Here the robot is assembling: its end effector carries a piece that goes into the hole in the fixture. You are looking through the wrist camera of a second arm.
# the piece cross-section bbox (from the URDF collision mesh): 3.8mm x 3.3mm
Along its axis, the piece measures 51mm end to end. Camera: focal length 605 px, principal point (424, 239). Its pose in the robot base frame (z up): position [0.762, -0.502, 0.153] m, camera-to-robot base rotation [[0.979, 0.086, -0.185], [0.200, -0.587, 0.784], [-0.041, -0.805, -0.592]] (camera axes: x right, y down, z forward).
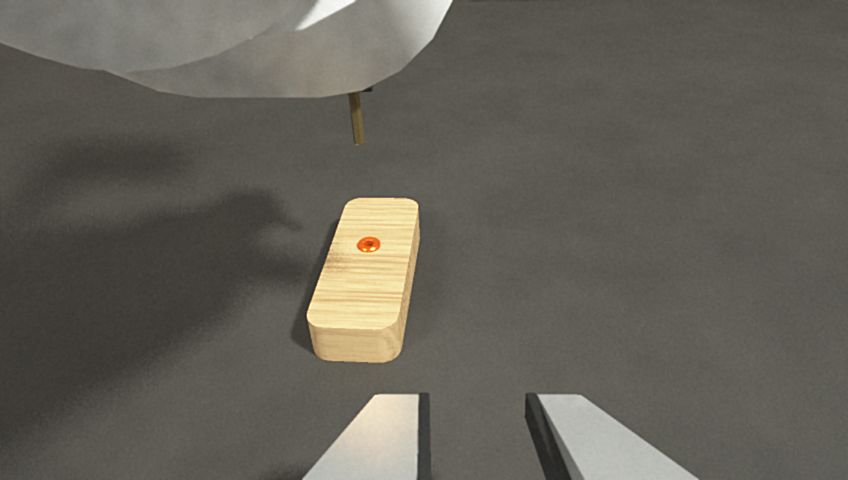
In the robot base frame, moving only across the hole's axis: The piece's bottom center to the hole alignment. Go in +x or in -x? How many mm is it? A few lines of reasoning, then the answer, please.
Move right ≈ -0.8 mm, along [0.94, 0.34, 0.00]
Move away from the camera ≈ -2.4 mm, along [-0.34, 0.94, 0.00]
x: -0.8 × 0.94 + -2.4 × -0.34 = 0.1 mm
Final answer: +x, 0.1 mm
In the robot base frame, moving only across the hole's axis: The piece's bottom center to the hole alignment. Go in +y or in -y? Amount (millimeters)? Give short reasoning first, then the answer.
Move right ≈ -0.8 mm, along [0.94, 0.34, 0.00]
Move away from the camera ≈ -2.4 mm, along [-0.34, 0.94, 0.00]
y: -0.8 × 0.34 + -2.4 × 0.94 = -2.5 mm
Final answer: -y, 2.5 mm
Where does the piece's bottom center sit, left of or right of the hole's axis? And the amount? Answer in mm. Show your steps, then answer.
Bottom at (359, 143), hole at (368, 242)
Gap along the axis ≈ 40.7 mm
Pushed straight in, it lands at (370, 238)
Its miss has a component of 2.2 px right
Scale that way ≈ 2.64 px/mm
Offset = 2.2 / 2.64 = 0.8 mm
Final answer: right, 0.8 mm
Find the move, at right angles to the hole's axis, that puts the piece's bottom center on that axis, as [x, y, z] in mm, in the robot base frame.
[0.0, -2.5, 0.0]
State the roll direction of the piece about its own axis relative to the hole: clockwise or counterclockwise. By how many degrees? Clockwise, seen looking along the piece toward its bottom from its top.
Can't tell exactly from this view: somewhere between 12° clockwise and 28° counterclockwise. I'd look again from closer, or from another side.
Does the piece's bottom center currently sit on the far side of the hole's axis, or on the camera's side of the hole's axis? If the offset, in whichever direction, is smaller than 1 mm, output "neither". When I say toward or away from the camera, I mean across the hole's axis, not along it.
far side
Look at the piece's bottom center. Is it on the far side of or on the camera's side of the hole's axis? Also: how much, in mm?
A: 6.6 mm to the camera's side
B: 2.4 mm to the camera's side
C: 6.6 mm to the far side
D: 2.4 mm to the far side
D
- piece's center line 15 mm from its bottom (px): (354, 101)
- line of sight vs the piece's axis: 63°
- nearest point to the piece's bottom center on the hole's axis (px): (357, 146)
